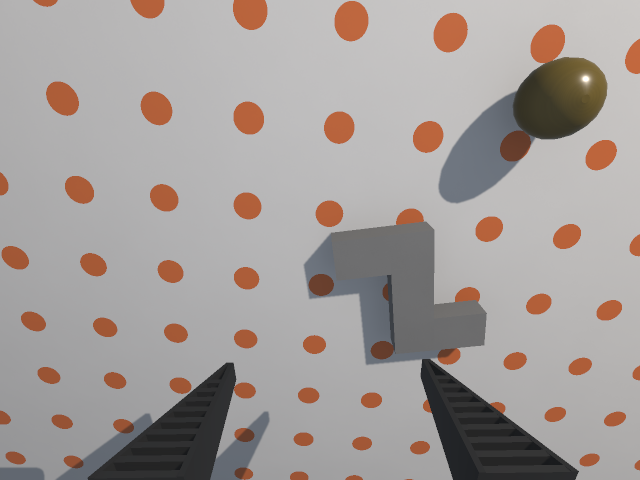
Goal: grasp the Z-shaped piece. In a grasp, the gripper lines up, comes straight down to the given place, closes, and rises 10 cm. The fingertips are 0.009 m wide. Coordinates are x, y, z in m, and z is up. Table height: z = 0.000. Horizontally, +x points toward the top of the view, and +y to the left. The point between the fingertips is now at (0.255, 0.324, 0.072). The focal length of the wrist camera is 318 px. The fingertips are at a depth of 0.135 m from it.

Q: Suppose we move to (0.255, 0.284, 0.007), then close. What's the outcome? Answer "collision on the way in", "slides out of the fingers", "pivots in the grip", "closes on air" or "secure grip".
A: secure grip

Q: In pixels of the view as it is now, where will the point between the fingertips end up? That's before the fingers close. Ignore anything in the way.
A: (391, 289)
